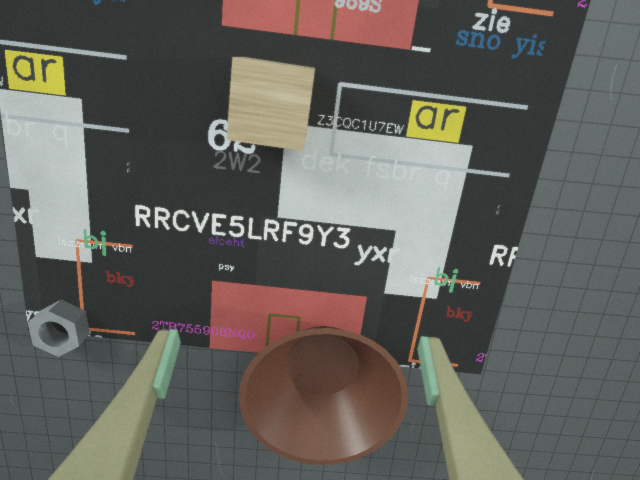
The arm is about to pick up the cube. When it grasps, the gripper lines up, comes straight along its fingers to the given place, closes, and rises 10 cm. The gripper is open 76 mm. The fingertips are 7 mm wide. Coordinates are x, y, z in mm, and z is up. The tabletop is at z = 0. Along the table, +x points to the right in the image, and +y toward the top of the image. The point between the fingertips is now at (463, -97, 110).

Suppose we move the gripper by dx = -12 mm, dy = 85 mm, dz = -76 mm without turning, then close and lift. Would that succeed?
No

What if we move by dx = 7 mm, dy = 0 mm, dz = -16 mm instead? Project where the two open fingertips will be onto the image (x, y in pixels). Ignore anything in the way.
(211, 310) and (428, 316)

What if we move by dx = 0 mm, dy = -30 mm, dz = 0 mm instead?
(188, 410) and (412, 415)

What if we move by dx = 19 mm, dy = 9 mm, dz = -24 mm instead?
(247, 275) and (459, 281)

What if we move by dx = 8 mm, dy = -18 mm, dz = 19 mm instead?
(197, 424) and (455, 430)
